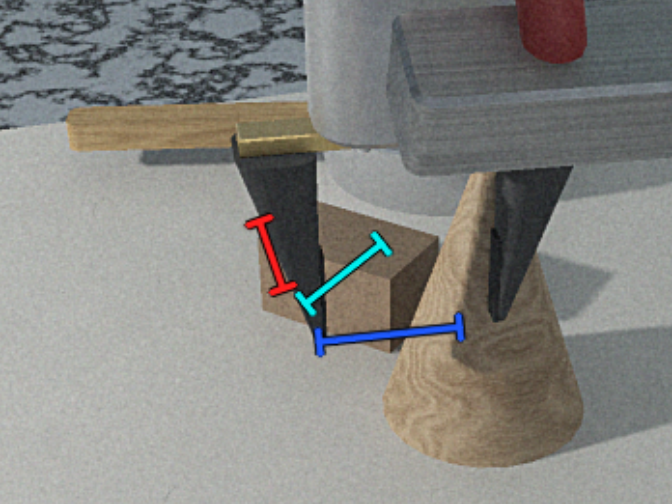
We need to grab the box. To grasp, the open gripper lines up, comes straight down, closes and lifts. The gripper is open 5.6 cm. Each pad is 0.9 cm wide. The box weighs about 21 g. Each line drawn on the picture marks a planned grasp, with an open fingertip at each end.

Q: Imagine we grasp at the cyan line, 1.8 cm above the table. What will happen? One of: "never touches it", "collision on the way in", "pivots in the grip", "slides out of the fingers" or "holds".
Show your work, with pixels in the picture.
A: Open fingertips: [305, 303] and [381, 243]
Way in: clear.
The fingers overlap it by 1.7 cm from their tips.
Width at the pads: 3.8 cm
Once gripped, the pads press on it head-on.
Weight: about 21 g
Center of mass: [349, 273], 0.2 cm horizontally from the middle of where it's gripped
The pads can hold that.
Answer: holds
